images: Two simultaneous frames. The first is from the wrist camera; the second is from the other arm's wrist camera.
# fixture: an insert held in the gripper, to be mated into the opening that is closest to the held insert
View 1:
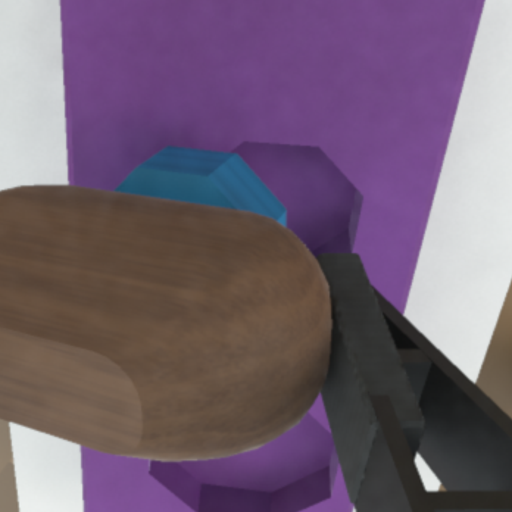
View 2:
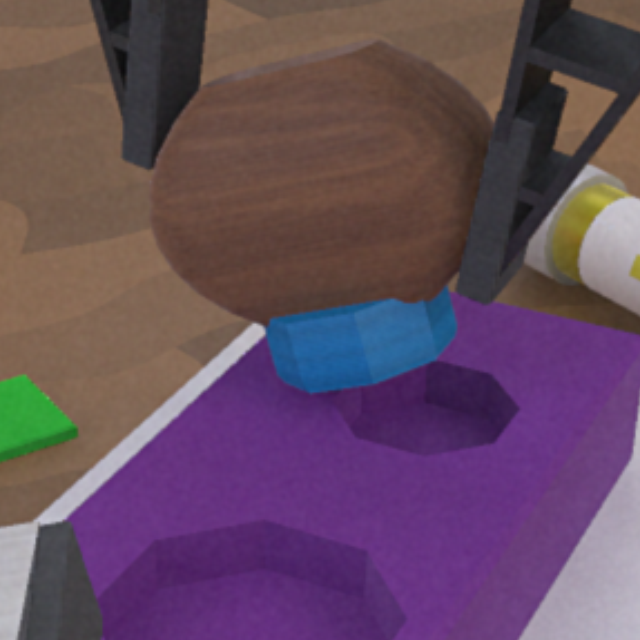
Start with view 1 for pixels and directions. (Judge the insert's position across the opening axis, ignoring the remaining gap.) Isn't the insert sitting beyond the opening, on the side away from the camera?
No

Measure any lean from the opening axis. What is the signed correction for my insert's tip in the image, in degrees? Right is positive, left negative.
-20°

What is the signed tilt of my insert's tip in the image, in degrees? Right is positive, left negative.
20°

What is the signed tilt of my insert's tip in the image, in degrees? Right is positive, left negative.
20°

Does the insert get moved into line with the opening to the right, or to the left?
right

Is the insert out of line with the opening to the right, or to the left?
left

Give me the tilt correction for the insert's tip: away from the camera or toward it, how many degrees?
Toward the camera, 6°

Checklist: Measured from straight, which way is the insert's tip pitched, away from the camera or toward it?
The tip is pitched 6° away from the camera.
